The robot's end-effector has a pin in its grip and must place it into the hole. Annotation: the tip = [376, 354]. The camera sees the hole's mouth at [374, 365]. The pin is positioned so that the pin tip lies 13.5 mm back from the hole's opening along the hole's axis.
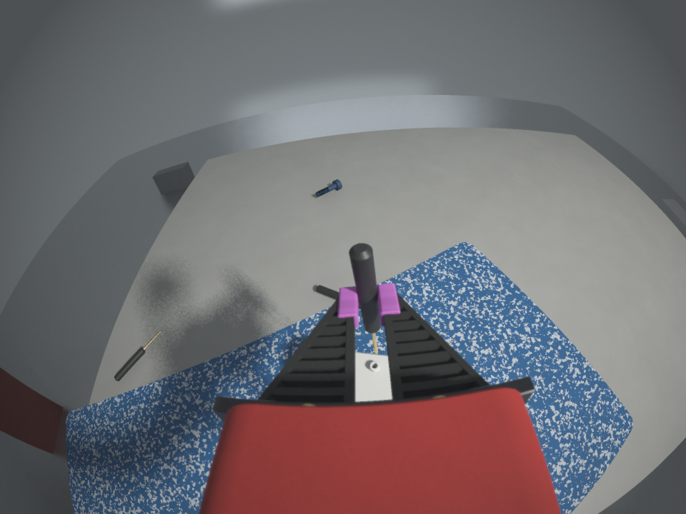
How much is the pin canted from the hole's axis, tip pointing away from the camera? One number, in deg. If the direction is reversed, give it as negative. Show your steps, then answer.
If it were straight, the pin would be seen about 24° from end-on
It's seen about 24° from end-on
Its tail end leans 24 - 24 = 0°
Answer: 0
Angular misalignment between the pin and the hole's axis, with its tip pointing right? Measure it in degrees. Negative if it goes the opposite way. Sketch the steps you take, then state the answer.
Tip at [376, 354]
50 mm back along its center line: [371, 316]
If it were straight, that would be at [375, 315]
The difference has a component of 4.7 px left
At about 1.91 px/mm, that's 4.7 / 1.91 = 2.5 mm
Its tail end leans asin(2.5 / 50) = 3° that way, so its tip points right
Answer: 3
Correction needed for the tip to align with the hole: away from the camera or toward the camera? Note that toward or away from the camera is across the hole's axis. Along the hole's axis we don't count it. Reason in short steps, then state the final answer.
Tip at [376, 354], hole at [374, 365]
Gap along the axis ≈ 13.5 mm
Pushed straight in, it lands at [376, 361]
Its miss has a component of 3.8 px away from the camera
Scale that way ≈ 1.27 px/mm
Offset = 3.8 / 1.27 = 3.0 mm
Answer: toward
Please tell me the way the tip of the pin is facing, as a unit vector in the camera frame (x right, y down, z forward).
[0.16, 0.68, 0.71]
